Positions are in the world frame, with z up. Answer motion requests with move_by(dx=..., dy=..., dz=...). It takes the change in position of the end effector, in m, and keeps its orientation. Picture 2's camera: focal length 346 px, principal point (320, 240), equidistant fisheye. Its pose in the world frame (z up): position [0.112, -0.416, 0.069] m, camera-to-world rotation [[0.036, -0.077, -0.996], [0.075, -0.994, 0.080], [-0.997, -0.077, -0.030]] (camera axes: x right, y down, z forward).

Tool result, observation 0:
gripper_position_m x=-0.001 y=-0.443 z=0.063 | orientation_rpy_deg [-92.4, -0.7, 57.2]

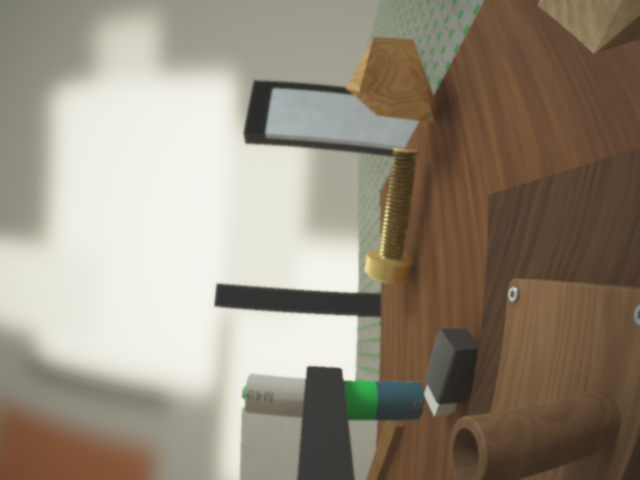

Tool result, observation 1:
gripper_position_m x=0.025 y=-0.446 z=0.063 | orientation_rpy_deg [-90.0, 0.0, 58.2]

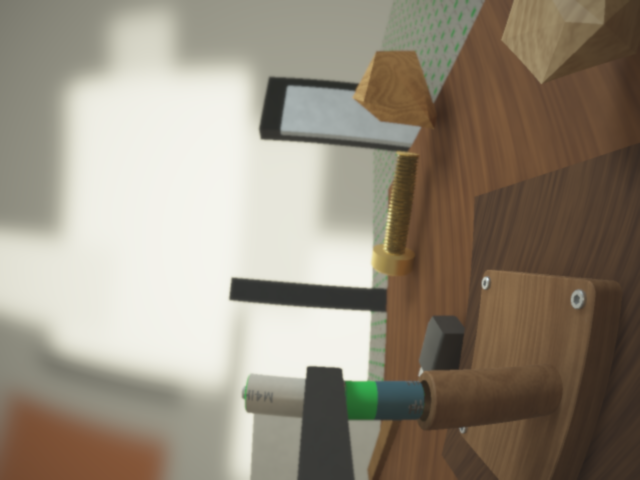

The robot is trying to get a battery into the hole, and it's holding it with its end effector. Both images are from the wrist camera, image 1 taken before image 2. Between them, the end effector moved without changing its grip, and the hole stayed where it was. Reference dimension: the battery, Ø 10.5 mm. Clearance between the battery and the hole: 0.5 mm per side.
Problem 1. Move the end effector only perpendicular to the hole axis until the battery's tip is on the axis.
move_by(dx=0.000, dy=0.000, dz=0.000)
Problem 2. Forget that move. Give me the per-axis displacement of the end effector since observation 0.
x=0.026 y=-0.003 z=0.000
